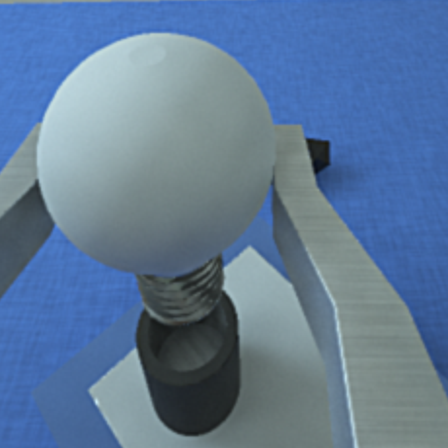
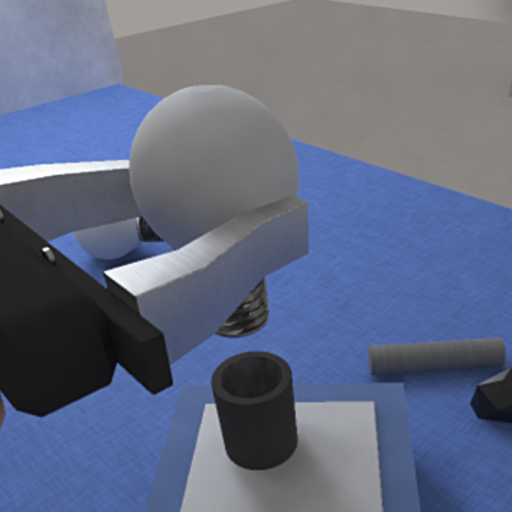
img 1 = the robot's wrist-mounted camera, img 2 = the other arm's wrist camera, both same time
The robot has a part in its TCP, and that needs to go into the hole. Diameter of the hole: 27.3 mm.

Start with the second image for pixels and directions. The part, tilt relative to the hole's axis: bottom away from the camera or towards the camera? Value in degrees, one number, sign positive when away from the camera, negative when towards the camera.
-1

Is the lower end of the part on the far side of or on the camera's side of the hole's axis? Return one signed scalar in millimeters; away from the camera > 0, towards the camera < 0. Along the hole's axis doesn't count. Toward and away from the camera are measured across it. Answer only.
-3.3

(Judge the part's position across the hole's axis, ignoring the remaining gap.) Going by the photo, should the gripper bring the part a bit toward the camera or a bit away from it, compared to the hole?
A bit away from the camera, 3.3 mm.

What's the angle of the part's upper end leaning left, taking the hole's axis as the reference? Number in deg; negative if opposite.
-1
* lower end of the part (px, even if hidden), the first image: x=182, y=283
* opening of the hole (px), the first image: x=187, y=326
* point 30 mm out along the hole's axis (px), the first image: x=179, y=279
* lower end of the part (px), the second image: x=237, y=320
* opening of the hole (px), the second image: x=251, y=376
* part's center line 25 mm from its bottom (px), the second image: x=229, y=264
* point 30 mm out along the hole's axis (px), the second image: x=243, y=321
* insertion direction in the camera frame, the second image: [0.04, 0.75, 0.66]
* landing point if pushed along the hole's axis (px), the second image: x=247, y=382
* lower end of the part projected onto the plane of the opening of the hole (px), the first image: x=191, y=337

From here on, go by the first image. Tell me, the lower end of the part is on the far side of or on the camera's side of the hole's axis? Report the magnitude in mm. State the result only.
3.8 mm to the camera's side

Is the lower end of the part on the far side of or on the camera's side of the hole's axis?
camera's side
